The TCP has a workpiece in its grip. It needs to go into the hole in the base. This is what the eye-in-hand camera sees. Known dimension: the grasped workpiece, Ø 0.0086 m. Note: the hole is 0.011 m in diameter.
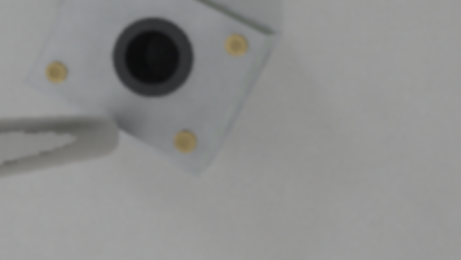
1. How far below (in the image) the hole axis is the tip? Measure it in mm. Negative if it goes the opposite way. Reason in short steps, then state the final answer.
Tip at (97, 135), hole at (151, 57)
Gap along the axis ≈ 8.8 mm
Pushed straight in, it lands at (105, 131)
Its miss has a component of 75.0 px down in the image
Scale that way ≈ 5.03 px/mm
Offset = 75.0 / 5.03 = 14.9 mm
=> 14.9
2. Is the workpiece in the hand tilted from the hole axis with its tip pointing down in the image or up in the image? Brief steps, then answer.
Tip at (97, 135)
50 mm back along its center line: (22, 145)
If it were straight, that would be at (37, 163)
The difference has a component of 17.5 px up in the image
At about 6.53 px/mm, that's 17.5 / 6.53 = 2.7 mm
Its rear end leans asin(2.7 / 50) = 3° that way, so its tip points down in the image
=> Down
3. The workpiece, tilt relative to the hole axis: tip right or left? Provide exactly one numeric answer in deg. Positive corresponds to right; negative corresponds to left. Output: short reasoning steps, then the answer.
Tip at (97, 135)
50 mm back along its center line: (22, 145)
If it were straight, that would be at (37, 163)
The difference has a component of 15.1 px left
At about 6.36 px/mm, that's 15.1 / 6.36 = 2.4 mm
Its rear end leans asin(2.4 / 50) = 3° that way, so its tip points right
=> 3
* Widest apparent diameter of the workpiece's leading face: 45 px
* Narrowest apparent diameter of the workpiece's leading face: 43 px
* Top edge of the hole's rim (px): (151, 29)
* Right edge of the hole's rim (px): (179, 57)
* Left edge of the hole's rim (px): (124, 57)
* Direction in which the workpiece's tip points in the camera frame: [0.34, 0.05, 0.94]
